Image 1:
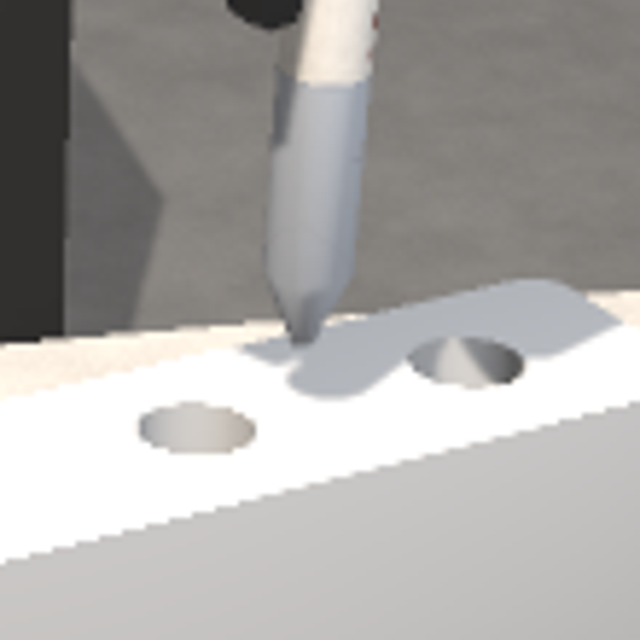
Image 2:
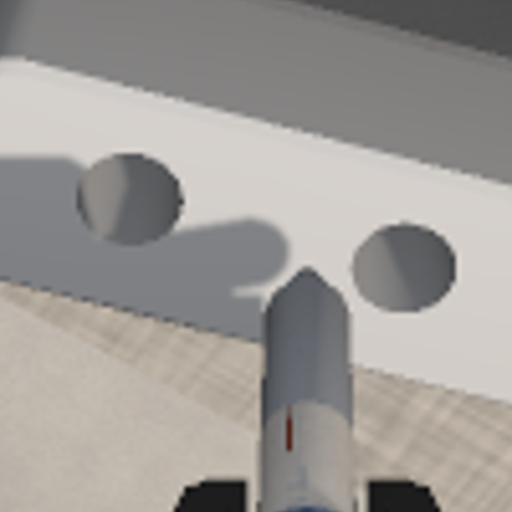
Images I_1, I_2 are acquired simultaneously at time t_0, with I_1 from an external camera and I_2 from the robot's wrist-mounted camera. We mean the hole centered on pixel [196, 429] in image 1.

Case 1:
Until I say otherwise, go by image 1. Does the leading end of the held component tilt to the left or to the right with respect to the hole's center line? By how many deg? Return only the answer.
Left, 2 degrees

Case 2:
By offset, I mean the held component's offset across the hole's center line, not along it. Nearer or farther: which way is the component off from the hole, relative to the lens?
Farther

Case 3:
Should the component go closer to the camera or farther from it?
Closer

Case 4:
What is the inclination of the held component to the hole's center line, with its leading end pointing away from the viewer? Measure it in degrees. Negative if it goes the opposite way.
+1

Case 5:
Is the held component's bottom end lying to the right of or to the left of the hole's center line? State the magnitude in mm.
Right, 9.2 mm

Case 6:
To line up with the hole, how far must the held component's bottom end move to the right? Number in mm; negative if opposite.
-9.2
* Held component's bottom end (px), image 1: (301, 342)
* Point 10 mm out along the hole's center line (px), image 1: (200, 329)
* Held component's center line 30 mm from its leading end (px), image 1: (326, 41)
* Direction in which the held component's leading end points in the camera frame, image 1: [-0.06, 0.89, 0.44]
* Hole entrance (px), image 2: (404, 269)
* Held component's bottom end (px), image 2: (307, 276)
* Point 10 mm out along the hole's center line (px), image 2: (408, 325)
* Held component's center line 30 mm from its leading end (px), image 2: (307, 459)
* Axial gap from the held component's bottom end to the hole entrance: 6.5 mm
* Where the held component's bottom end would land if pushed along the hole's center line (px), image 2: (307, 240)
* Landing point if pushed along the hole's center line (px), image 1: (298, 406)

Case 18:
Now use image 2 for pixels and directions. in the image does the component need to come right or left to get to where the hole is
right

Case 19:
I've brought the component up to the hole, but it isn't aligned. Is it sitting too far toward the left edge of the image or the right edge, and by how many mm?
The left edge, 10.0 mm
